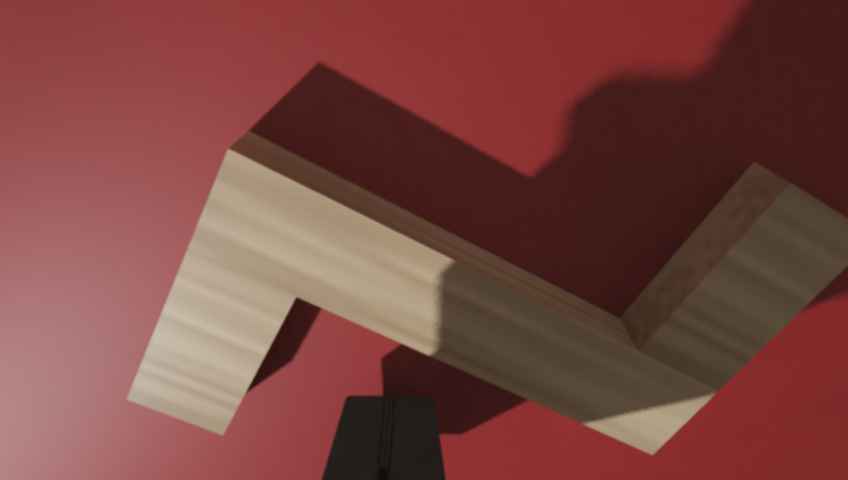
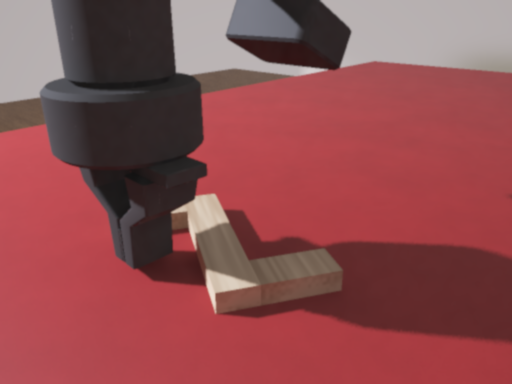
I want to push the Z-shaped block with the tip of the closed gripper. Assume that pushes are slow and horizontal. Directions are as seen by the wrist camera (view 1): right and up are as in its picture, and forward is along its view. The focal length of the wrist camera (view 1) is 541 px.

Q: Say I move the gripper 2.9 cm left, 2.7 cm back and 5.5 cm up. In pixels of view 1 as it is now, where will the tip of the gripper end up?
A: (213, 175)

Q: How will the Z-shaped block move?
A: It slides, and turns clockwise by about 30° (seen from above).

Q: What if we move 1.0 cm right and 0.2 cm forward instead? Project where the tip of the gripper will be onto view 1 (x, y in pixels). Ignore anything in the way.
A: (435, 432)
